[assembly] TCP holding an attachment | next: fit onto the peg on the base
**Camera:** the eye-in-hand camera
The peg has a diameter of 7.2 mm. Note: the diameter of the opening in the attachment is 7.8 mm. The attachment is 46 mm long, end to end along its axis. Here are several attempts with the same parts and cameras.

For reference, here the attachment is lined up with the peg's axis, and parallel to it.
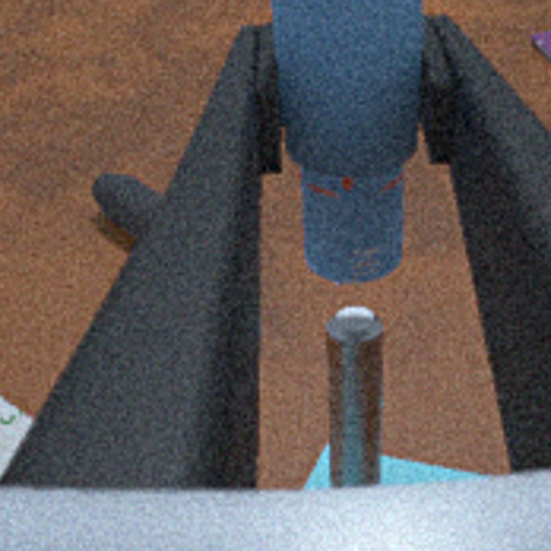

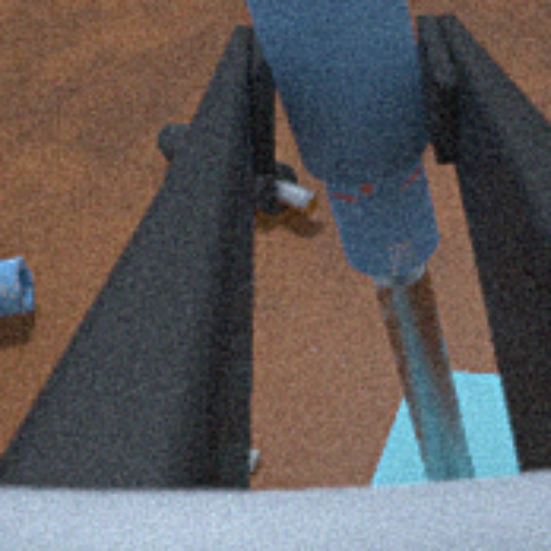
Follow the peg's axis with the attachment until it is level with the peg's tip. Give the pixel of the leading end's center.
(396, 260)

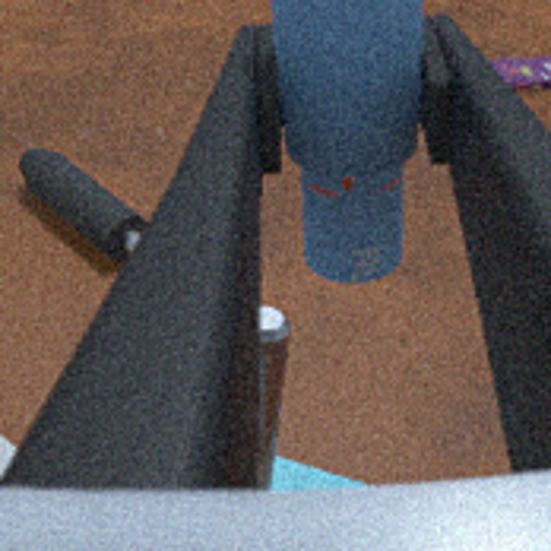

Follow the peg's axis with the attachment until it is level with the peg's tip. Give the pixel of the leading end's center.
(342, 333)

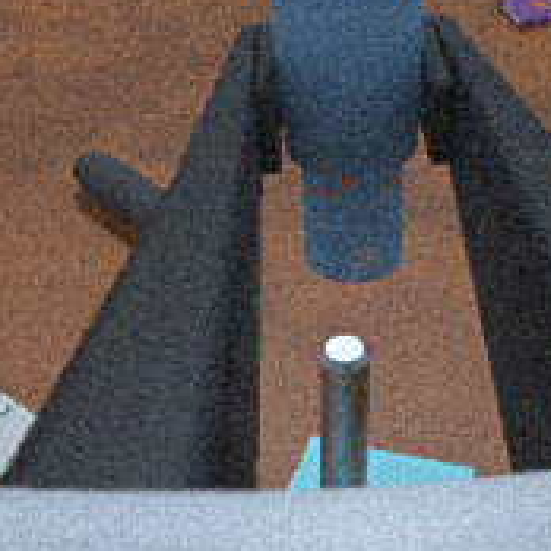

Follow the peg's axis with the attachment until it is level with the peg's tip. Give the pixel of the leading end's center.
(353, 364)

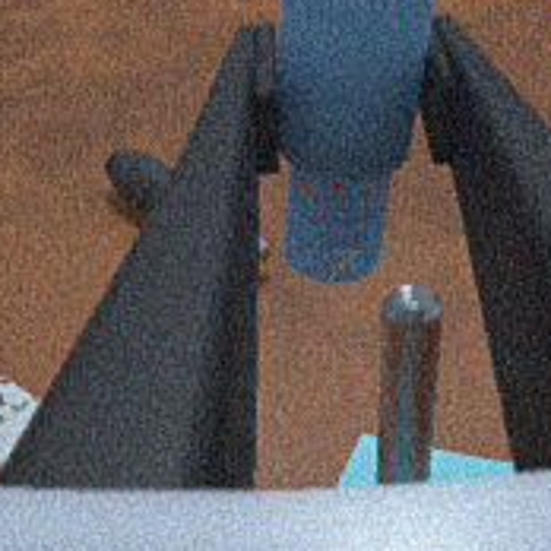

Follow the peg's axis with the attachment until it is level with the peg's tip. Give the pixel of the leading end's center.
(331, 259)

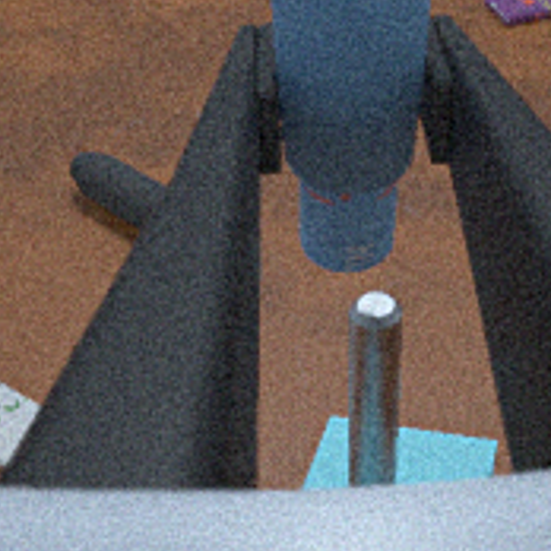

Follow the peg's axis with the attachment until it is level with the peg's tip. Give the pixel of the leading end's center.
(347, 306)

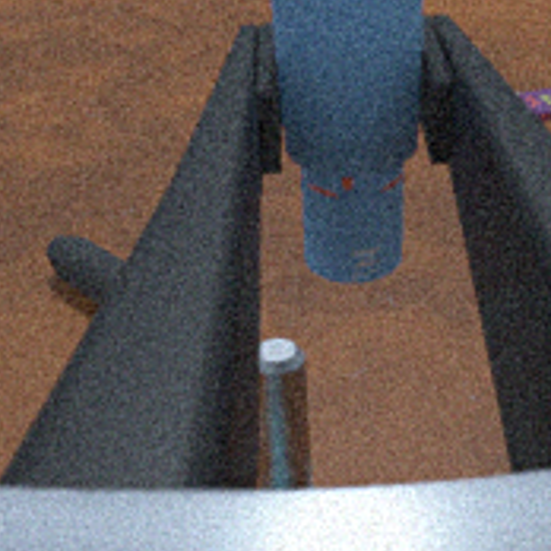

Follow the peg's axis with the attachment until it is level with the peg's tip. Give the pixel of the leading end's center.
(356, 338)

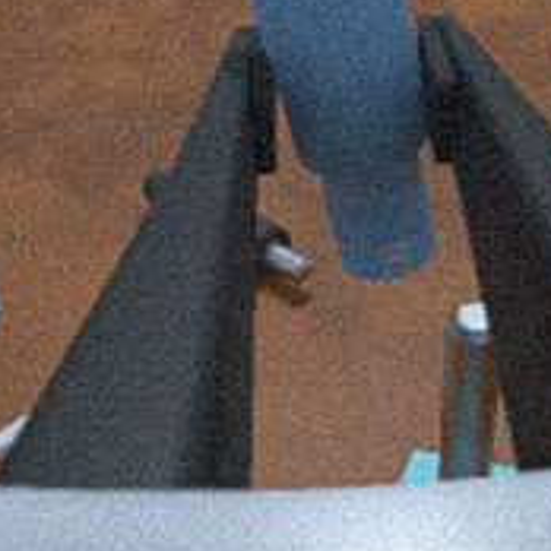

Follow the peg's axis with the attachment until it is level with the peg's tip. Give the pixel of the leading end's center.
(388, 280)
